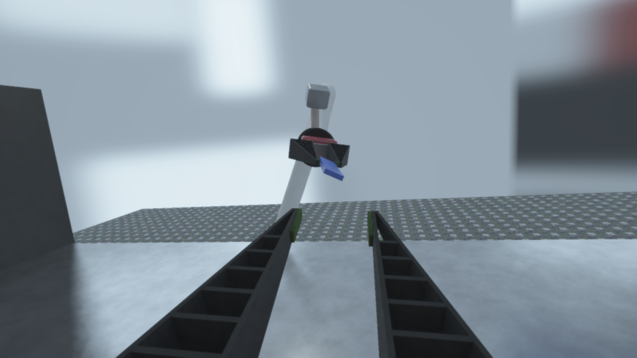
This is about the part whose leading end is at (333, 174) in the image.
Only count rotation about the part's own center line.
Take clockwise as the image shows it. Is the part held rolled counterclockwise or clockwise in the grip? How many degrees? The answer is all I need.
Clockwise, 17°
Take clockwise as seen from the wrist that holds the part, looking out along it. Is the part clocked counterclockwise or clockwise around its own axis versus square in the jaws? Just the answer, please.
Counterclockwise
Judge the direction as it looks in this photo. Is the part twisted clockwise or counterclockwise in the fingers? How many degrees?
Clockwise, 17°
